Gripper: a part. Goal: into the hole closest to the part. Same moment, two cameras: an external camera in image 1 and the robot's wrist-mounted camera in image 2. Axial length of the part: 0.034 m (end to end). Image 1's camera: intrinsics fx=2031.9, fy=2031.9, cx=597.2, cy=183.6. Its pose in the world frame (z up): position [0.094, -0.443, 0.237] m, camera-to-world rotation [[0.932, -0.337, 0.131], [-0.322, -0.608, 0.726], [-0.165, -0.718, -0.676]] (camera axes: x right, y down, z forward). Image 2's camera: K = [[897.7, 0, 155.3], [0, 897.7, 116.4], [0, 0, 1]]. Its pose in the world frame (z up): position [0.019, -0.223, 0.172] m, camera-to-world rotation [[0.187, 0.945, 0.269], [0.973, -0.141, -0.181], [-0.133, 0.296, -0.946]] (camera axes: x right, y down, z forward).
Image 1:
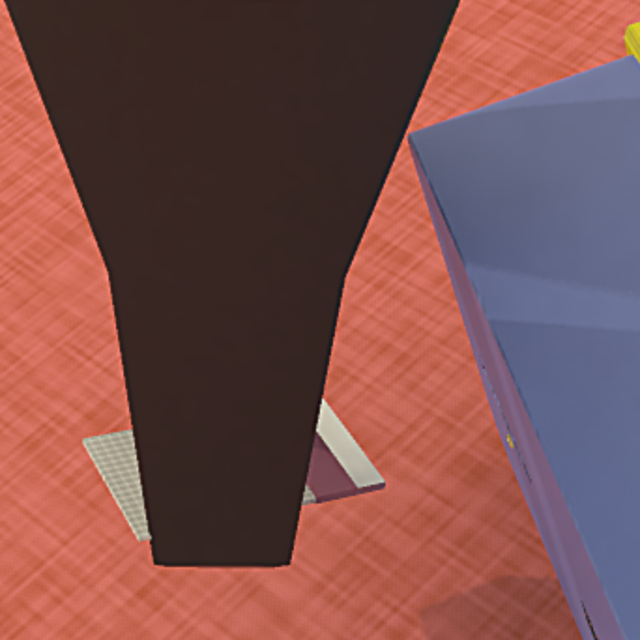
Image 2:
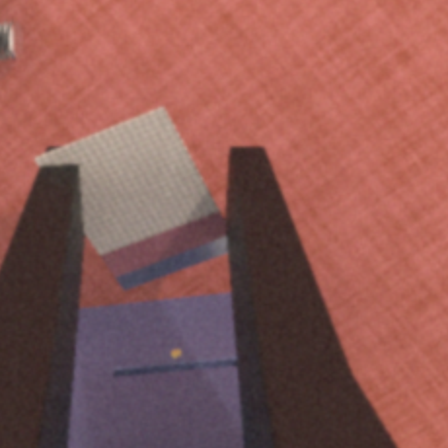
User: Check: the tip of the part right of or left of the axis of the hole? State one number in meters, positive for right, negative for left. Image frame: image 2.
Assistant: 0.005
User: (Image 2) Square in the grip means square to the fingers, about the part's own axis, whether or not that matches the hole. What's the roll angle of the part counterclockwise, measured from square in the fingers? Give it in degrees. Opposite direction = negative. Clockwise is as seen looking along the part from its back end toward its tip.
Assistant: 6
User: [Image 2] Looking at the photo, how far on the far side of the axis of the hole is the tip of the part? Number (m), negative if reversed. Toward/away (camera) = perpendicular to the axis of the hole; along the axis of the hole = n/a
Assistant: -0.003
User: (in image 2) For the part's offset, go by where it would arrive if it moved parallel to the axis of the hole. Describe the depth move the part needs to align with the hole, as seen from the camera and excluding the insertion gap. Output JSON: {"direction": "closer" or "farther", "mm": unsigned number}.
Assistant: {"direction": "farther", "mm": 3}
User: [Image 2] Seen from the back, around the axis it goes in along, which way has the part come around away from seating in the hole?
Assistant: Counterclockwise
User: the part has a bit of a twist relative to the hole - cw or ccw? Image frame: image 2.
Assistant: ccw
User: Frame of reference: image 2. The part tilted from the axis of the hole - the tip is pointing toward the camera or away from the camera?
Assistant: Away
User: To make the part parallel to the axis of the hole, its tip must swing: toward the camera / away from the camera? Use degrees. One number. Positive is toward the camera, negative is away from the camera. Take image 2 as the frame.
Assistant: 21
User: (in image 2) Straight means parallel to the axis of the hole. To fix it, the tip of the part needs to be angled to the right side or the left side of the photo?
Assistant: It needs to be angled to the left side.
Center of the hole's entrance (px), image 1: [505, 420]
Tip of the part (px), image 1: [350, 439]
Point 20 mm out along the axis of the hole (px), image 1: [367, 472]
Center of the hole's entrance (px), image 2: [173, 366]
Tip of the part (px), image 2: [180, 267]
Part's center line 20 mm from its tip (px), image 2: [135, 193]
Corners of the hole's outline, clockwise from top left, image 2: [114, 368], [236, 357], [235, 365], [112, 376]
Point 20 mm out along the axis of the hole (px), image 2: [153, 270]
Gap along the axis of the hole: 0.021 m
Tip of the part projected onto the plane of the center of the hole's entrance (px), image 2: [201, 369]
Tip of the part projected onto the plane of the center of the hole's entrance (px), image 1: [492, 386]
